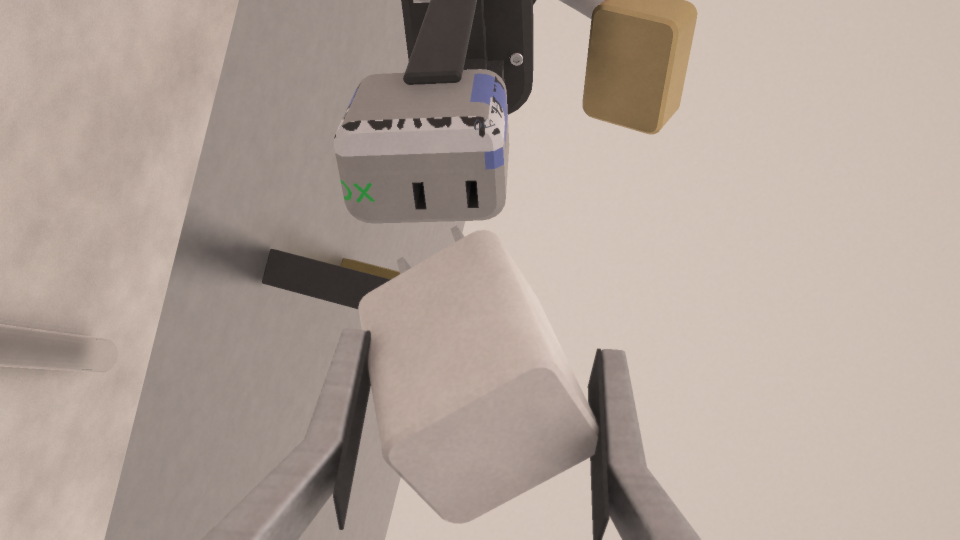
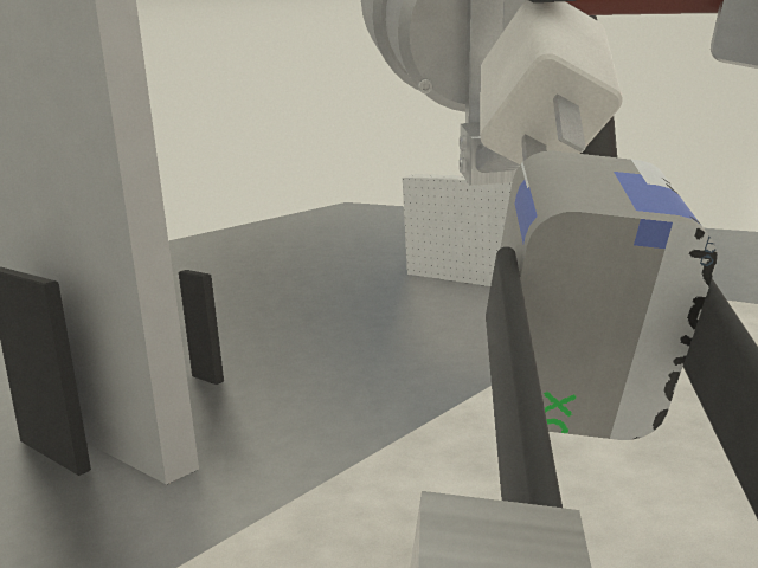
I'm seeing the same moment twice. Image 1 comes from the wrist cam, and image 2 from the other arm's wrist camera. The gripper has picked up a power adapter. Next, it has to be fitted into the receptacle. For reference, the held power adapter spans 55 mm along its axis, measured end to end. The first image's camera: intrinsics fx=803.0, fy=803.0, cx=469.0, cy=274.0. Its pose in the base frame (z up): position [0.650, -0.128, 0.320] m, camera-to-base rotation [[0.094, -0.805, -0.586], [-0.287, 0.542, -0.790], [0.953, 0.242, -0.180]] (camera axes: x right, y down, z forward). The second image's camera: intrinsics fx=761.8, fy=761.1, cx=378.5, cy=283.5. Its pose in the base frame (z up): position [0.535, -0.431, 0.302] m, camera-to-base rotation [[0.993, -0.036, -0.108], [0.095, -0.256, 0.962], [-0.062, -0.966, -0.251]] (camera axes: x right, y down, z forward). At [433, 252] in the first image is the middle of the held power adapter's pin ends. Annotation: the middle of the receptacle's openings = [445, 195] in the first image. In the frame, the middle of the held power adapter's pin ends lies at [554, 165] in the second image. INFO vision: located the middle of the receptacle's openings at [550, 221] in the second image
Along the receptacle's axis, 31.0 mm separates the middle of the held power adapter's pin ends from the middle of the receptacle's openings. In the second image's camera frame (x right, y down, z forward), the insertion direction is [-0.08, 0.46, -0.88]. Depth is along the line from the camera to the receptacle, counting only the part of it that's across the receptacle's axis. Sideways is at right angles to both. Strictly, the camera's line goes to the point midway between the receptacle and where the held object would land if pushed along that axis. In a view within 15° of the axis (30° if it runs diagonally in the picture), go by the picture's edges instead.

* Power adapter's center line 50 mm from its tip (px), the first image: [489, 425]
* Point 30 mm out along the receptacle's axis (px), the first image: [432, 267]
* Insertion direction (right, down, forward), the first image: [0.07, -0.58, 0.81]
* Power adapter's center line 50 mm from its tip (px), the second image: [542, 59]
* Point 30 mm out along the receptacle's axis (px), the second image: [534, 168]
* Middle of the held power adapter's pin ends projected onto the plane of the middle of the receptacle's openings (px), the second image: [575, 219]
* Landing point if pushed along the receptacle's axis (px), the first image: [447, 178]
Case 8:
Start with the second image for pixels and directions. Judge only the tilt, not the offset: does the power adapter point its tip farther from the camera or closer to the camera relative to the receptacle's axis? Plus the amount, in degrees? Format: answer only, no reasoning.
Farther, 14°
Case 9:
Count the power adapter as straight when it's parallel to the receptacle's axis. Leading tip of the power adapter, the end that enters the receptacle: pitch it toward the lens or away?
Toward the lens
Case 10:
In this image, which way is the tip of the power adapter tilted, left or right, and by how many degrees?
Left, 7 degrees
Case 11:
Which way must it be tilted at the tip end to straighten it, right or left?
right
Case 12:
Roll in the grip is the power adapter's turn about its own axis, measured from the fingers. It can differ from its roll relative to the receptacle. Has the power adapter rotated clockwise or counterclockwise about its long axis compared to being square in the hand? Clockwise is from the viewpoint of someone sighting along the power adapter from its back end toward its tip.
Counterclockwise
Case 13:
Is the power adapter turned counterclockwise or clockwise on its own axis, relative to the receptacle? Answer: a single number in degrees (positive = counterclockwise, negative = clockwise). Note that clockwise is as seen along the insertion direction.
24
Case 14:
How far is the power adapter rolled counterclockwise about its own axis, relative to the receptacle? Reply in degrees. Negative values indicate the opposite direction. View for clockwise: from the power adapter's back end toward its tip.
24
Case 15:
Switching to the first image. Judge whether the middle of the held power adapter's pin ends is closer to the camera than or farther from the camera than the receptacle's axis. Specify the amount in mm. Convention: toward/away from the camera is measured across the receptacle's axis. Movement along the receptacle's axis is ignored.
Closer, 4.5 mm
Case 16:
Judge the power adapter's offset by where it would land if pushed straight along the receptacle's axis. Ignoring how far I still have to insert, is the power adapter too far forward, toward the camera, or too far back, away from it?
It's too far forward.
